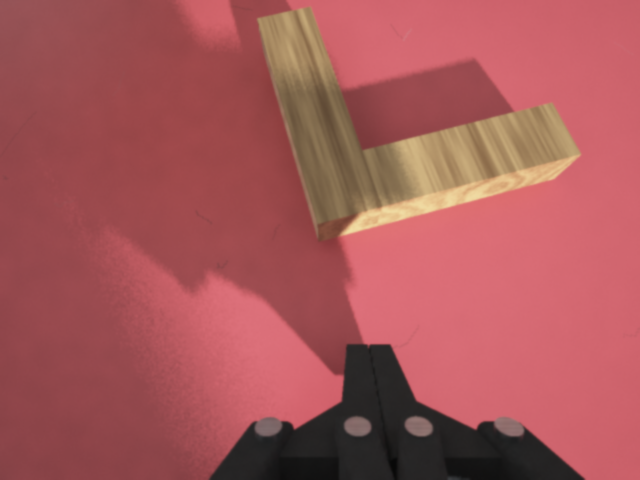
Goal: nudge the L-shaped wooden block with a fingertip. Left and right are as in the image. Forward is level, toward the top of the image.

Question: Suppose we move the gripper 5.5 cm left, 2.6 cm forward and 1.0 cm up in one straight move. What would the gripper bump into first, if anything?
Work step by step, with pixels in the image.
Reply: Path of the gripper's tip: (368, 371) to (145, 262)
Height above the table: 0.8 cm to 1.8 cm
Nothing is in the way.
Answer: Nothing
